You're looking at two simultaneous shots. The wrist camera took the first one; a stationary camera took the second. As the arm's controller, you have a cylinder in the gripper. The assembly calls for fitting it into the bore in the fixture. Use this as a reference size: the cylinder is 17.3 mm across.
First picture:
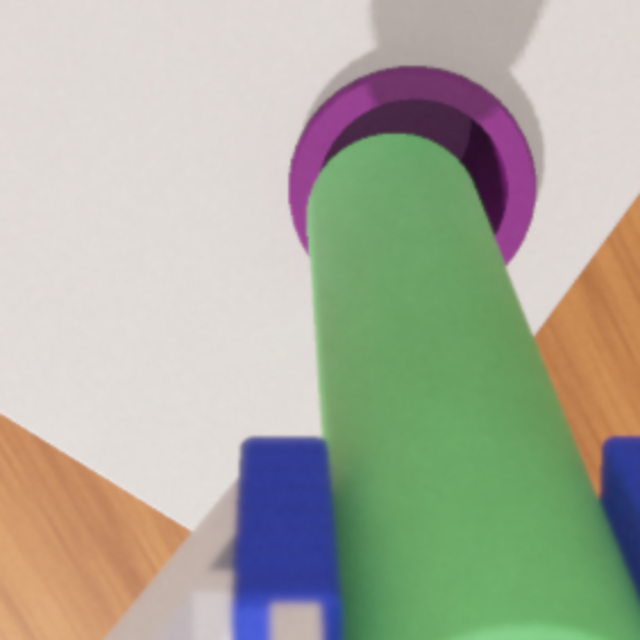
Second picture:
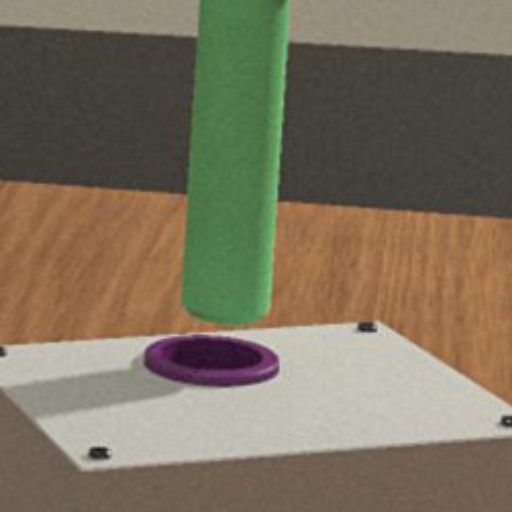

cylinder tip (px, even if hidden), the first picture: (391, 210)
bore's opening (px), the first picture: (412, 192)
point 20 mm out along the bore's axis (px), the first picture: (429, 244)
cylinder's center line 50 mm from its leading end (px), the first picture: (438, 419)
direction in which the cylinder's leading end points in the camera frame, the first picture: [0.00, -0.26, 0.97]
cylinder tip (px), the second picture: (224, 316)
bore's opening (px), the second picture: (211, 354)
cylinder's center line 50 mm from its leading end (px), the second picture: (240, 63)
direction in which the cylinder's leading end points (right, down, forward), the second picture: [-0.05, 0.99, 0.09]
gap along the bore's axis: 8.4 mm
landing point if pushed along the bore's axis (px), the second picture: (222, 357)
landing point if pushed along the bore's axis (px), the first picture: (386, 190)
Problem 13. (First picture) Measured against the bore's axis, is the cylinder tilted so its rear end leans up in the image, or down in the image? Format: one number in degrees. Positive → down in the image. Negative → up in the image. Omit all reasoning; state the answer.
3
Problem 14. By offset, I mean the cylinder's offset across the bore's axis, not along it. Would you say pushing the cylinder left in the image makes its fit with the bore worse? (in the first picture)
Yes
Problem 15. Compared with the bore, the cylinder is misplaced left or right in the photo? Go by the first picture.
Left
